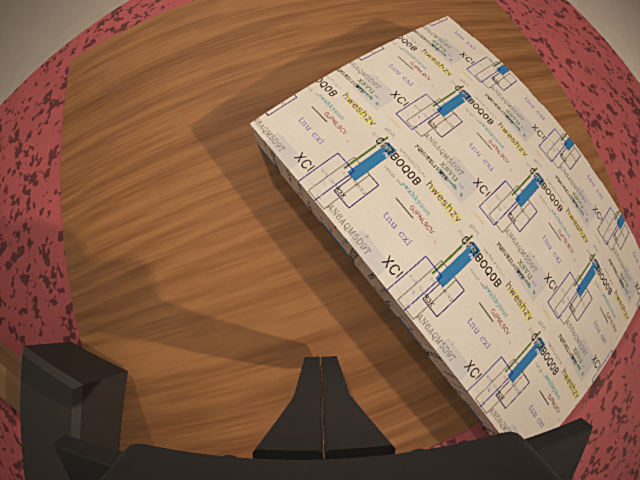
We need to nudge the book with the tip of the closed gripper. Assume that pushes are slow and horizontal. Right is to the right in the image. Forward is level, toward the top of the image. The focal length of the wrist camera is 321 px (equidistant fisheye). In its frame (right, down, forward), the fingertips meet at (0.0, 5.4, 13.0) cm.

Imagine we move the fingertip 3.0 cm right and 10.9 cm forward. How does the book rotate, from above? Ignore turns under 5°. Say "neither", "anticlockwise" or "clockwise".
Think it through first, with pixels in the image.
The push goes from (320, 366) to (381, 132).
In the image, it goes mostly up.
The center of mass is at (499, 213). Projected to the push's height, it's at (493, 216).
The push's line passes left of the center of mass.
Pushing up, left of the center of mass, turns it clockwise.
Answer: clockwise

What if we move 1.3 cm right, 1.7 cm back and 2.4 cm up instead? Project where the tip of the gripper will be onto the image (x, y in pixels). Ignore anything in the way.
(358, 422)
